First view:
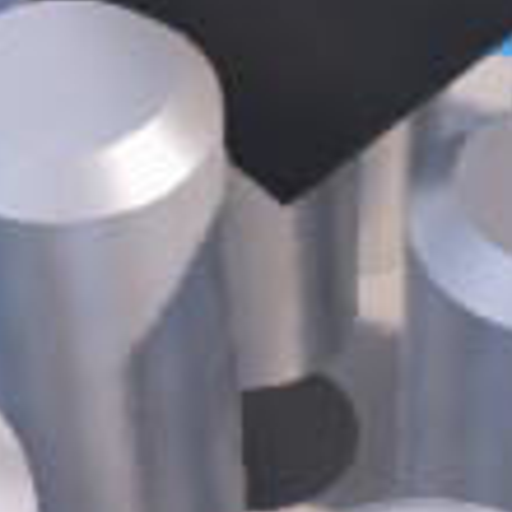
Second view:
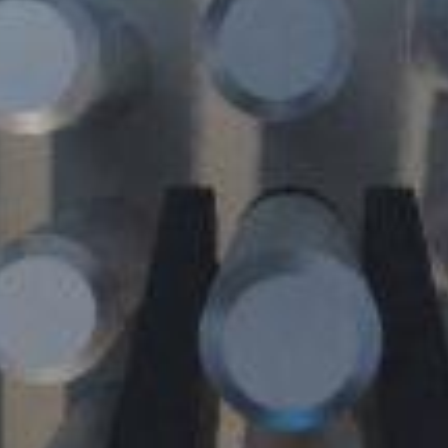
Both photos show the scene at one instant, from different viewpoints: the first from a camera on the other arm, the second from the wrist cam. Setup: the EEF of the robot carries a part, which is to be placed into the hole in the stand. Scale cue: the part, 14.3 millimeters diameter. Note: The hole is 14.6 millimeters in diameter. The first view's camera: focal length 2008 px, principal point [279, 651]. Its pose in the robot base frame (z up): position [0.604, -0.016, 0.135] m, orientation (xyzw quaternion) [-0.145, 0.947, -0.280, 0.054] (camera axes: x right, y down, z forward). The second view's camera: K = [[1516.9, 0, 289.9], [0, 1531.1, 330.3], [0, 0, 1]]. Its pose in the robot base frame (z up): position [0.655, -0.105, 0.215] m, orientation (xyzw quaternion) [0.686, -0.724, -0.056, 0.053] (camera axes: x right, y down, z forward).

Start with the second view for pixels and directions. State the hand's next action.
It's lined up and straight, so slide it straight in.
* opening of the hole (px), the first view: [258, 432]
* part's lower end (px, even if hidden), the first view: [252, 325]
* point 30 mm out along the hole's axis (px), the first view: [243, 114]
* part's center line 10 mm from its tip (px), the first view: [247, 218]
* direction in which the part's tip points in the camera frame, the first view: [0.02, 0.55, 0.84]
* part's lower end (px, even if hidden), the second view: [290, 252]
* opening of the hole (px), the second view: [290, 243]
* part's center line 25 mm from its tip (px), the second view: [290, 277]
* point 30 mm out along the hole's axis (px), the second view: [290, 271]
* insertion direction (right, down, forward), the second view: [0.00, -0.15, 0.99]
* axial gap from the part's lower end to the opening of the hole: 11.4 mm
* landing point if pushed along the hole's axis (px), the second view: [290, 243]
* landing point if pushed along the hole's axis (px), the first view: [257, 432]
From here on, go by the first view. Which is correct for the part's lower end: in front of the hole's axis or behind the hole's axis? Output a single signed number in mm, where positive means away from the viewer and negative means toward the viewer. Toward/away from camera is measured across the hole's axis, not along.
0.0
